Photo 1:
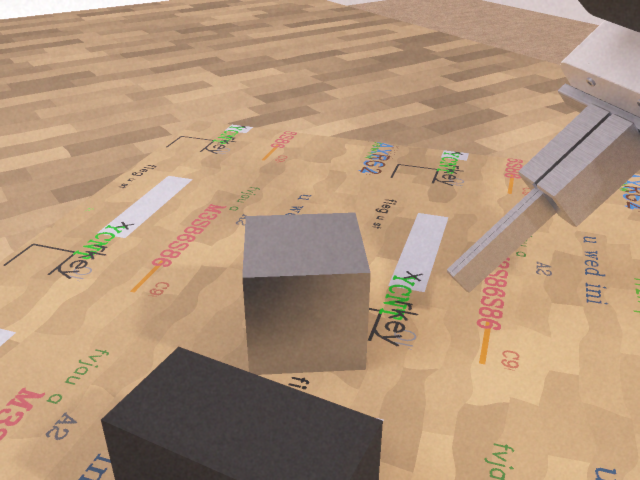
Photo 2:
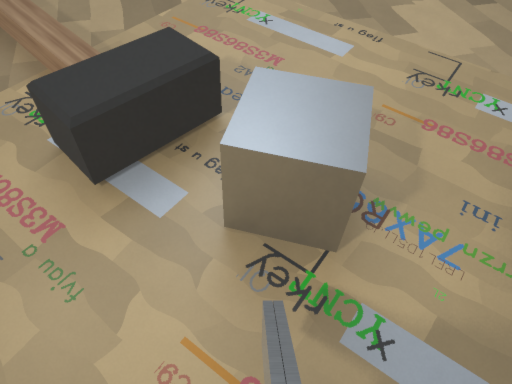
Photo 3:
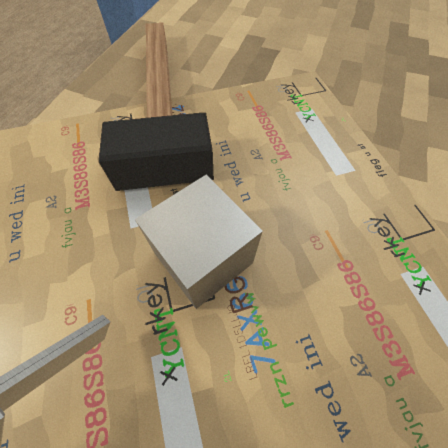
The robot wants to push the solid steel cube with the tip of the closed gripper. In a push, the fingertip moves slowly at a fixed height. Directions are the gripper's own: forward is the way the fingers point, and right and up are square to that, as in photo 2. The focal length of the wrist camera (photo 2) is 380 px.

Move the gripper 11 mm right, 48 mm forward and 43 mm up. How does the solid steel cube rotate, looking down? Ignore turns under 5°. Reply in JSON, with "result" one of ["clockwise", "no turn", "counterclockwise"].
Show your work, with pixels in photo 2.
The push goes from [271, 321] to [292, 180].
In photo 2, it goes mostly up.
The center of mass is at [295, 159].
The push's line passes through the center of mass.
Pushing up, through the center of mass, slides it with almost no turn.
Answer: {"result": "no turn"}

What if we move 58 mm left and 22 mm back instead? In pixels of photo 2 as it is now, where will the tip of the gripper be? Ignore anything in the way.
[70, 357]

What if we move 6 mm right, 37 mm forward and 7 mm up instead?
[280, 264]

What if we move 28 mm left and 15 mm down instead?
[189, 360]

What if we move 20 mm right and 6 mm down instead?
[329, 337]

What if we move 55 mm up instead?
[276, 158]
